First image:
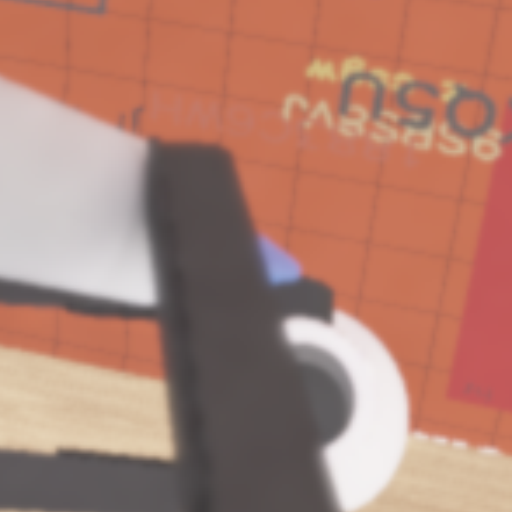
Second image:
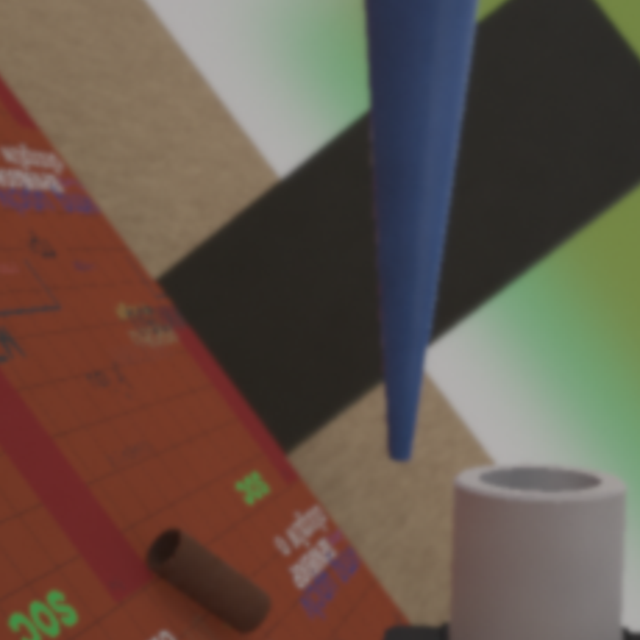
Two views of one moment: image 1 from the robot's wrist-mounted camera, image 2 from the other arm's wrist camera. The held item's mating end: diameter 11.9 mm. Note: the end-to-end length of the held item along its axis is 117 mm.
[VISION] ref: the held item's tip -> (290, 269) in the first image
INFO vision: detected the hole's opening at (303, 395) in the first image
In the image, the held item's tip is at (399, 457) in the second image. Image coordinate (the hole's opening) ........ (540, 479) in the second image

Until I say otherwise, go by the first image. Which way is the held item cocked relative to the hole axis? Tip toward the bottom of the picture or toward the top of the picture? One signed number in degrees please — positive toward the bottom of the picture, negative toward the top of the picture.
-1
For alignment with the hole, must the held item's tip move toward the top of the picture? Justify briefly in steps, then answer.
Tip at (290, 269), hole at (303, 395)
Gap along the axis ≈ 2.2 mm
Pushed straight in, it lands at (290, 271)
Its miss has a component of 124.5 px toward the top of the picture
Scale that way ≈ 8.69 px/mm
Offset = 124.5 / 8.69 = 14.3 mm
=> No
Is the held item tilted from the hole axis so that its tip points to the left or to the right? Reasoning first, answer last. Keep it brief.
Tip at (290, 269)
50 mm back along its center line: (163, 229)
If it were straight, that would be at (287, 218)
The difference has a component of 125.1 px to the left
At about 10.45 px/mm, that's 125.1 / 10.45 = 12.0 mm
Its back end leans asin(12.0 / 50) = 14° that way, so its tip points to the right
=> Right
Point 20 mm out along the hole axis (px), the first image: (303, 390)
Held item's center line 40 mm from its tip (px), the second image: (418, 55)
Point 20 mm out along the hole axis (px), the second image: (546, 282)
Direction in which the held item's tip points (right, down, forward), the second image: [-0.06, 0.95, 0.30]
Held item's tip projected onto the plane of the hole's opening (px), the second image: (399, 478)
